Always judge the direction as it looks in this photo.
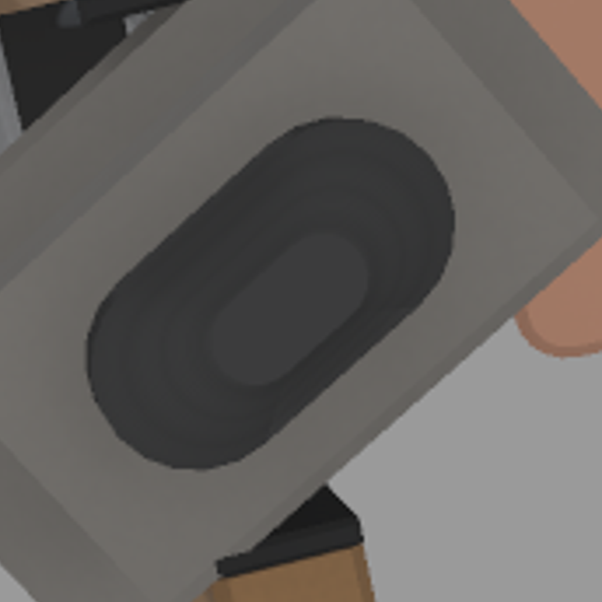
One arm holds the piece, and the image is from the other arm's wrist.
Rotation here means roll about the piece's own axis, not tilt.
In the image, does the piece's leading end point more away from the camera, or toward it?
Toward

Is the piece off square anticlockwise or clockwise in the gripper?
Anticlockwise

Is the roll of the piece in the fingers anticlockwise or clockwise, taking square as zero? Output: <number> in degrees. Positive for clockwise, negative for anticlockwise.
-28.6
